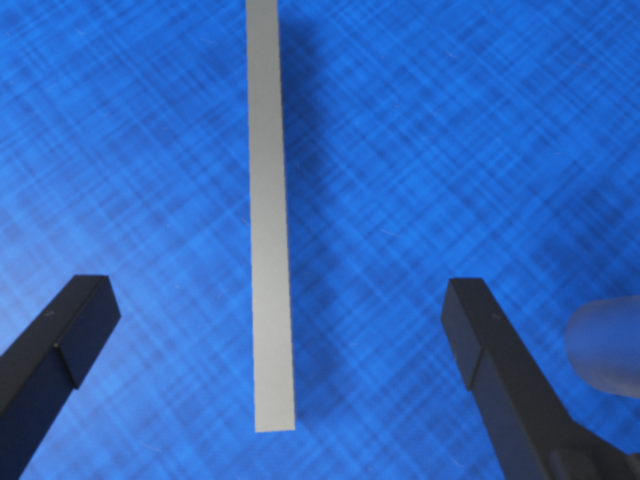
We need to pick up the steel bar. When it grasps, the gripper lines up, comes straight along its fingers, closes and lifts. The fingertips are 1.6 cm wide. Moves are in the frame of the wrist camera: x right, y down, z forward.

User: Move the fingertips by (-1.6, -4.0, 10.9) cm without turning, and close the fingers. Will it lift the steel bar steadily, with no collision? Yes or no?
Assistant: Yes

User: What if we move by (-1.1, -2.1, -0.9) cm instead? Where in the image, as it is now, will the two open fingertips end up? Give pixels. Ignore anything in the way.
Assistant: (58, 223) and (414, 227)

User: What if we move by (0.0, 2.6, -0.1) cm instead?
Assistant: (114, 382) and (444, 384)
